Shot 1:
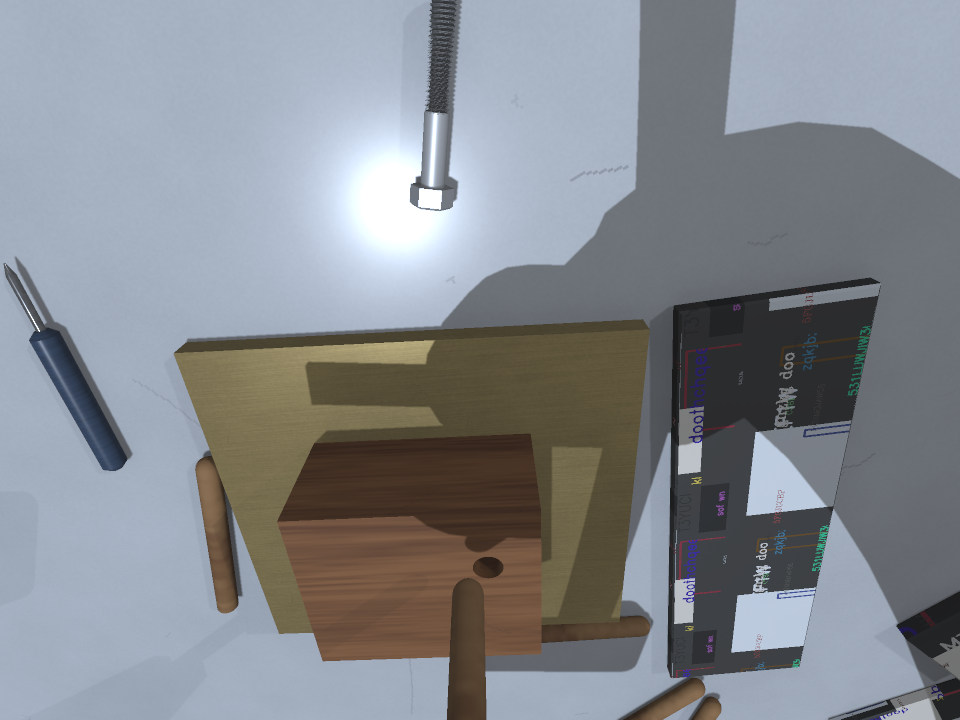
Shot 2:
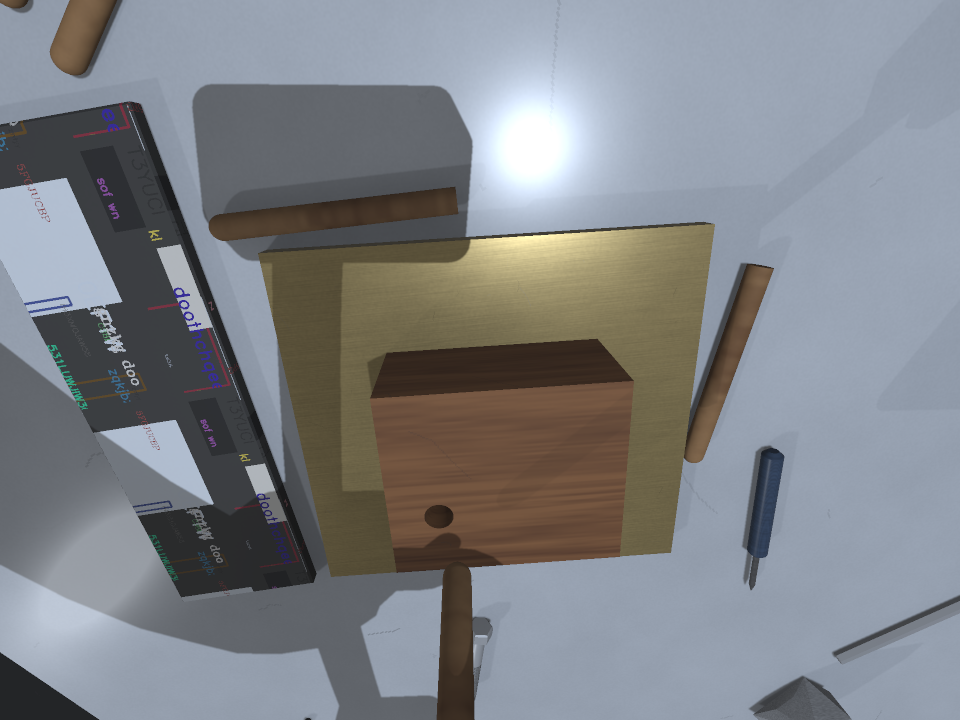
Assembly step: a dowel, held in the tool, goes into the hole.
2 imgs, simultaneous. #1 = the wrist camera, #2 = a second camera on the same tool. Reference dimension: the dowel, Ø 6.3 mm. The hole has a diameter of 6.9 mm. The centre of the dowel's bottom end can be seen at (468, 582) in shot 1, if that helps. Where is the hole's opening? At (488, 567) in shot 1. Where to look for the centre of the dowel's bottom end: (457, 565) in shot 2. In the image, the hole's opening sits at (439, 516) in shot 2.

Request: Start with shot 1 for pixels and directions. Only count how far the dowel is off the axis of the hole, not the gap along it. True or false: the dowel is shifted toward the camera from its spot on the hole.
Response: True
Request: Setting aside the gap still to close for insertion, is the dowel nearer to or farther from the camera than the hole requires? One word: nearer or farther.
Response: nearer
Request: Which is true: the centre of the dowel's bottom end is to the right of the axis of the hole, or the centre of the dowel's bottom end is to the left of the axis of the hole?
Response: left
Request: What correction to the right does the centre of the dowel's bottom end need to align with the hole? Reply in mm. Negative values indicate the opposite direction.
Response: +4.2
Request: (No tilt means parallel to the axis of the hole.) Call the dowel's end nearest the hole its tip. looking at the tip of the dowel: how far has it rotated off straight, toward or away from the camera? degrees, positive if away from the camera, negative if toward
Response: +2.9°
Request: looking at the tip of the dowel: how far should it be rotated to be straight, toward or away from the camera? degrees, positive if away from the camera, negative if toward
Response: -2.9°
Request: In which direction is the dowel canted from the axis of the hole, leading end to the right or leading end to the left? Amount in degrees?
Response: left, 1.0°
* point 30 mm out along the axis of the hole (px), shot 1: (489, 708)
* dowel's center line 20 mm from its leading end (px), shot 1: (467, 678)
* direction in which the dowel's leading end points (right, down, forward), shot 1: [-0.02, -0.43, 0.90]
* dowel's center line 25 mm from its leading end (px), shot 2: (456, 680)
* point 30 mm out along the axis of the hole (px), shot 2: (434, 630)
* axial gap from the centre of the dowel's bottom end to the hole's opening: 9.1 mm
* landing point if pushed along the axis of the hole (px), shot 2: (456, 537)
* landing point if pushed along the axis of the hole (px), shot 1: (469, 547)
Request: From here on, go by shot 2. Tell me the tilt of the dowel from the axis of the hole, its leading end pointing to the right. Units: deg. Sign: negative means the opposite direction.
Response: +1.0
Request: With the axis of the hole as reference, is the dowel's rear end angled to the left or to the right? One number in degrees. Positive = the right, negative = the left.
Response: -1.0
